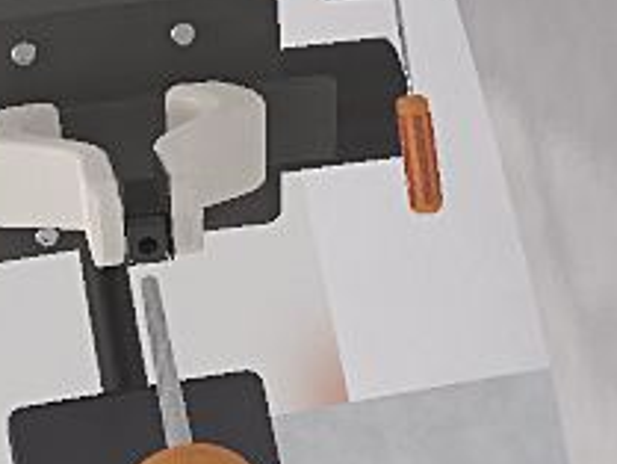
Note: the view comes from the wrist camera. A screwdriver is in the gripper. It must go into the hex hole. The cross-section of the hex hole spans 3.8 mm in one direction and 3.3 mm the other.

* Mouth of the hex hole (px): (148,245)
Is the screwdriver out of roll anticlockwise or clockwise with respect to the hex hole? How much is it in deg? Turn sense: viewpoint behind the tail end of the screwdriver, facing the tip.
Can't tell exactly from this view: probably between 29.0 degrees clockwise and 14.0 degrees anticlockwise. A closer look or another angle would help.
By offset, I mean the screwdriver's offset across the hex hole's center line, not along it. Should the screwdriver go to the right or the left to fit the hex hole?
It should go to the right.
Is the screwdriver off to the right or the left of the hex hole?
It's off to the left.
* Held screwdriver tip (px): (148,282)
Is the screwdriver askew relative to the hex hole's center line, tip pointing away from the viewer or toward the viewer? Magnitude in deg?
Away, 2.4 degrees
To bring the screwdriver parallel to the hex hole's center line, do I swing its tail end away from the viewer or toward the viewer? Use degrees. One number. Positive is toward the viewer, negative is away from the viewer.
-2.4
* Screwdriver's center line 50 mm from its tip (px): (180,449)
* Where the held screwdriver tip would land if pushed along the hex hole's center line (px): (142,252)
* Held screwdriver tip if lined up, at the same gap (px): (154,275)
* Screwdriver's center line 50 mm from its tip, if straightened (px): (185,461)
